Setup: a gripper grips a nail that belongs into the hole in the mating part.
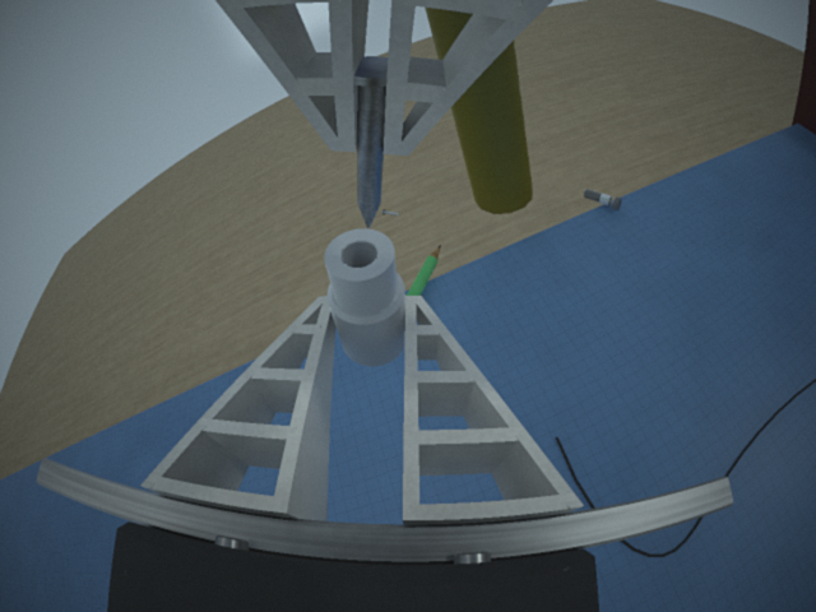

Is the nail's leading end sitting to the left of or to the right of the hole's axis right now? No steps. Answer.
right
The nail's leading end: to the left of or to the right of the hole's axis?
right
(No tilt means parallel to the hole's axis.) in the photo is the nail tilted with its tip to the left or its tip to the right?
left
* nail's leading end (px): x=368, y=227
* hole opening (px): x=359, y=253
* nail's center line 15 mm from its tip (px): x=370, y=147
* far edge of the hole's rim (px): x=357, y=240
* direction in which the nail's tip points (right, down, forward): [-0.09, 0.57, 0.82]
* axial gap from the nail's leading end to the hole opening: 6 mm
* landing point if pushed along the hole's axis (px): x=371, y=253
